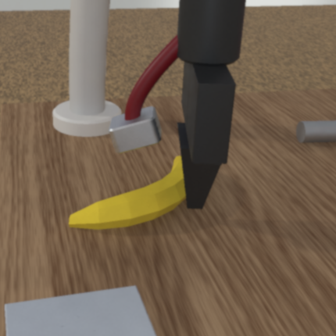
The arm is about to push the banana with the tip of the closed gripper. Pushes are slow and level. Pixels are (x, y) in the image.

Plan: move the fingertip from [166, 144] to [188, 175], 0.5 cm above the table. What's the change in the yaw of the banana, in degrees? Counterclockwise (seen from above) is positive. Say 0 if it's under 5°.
-14
